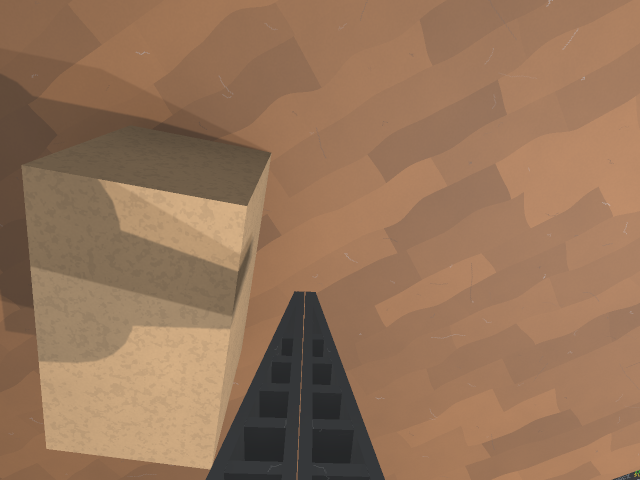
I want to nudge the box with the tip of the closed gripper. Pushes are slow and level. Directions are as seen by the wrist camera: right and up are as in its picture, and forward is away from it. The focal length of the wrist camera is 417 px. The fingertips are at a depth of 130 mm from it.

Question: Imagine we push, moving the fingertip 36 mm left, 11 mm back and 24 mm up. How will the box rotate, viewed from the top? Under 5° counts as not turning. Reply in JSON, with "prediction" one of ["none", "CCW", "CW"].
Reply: {"prediction": "CCW"}
